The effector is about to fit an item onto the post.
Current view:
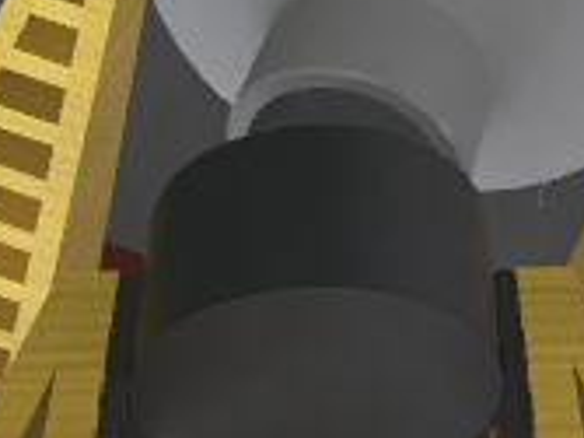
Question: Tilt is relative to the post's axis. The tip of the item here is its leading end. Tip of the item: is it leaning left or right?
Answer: Left.

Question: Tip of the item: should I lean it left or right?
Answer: Right.

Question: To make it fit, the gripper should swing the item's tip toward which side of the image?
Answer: Right
